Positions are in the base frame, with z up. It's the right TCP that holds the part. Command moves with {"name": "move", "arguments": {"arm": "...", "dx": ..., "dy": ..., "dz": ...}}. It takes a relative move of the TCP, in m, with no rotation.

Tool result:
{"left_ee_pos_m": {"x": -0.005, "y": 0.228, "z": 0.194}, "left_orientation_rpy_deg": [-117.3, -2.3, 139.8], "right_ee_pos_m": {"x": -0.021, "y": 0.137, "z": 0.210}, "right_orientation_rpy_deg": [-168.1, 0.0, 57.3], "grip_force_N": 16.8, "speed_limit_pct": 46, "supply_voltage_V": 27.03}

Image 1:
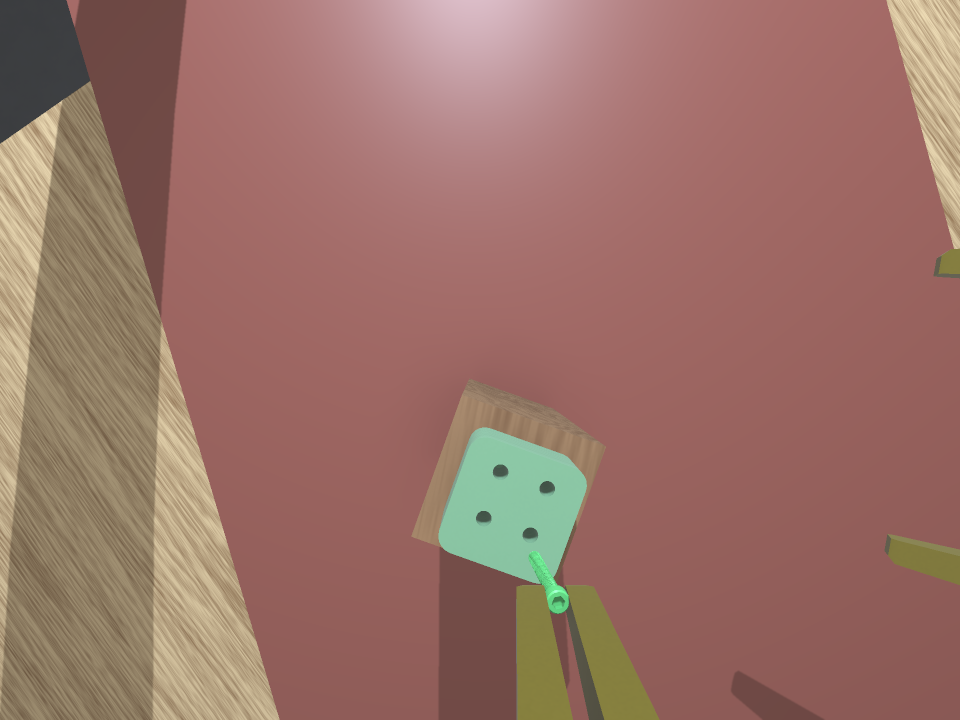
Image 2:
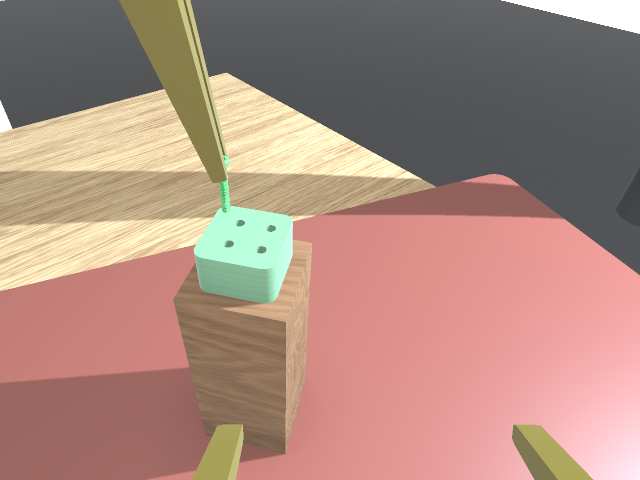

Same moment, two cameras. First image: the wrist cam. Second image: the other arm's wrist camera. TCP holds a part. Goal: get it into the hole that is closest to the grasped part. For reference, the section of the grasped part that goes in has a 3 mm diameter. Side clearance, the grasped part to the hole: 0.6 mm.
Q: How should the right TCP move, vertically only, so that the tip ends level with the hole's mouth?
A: {"name": "move", "arguments": {"arm": "right", "dx": 0.000, "dy": 0.000, "dz": -0.016}}
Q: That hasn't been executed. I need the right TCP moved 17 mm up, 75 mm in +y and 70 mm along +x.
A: {"name": "move", "arguments": {"arm": "right", "dx": 0.070, "dy": 0.075, "dz": 0.017}}
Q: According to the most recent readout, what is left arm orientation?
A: [-117.3, -2.3, 139.8]
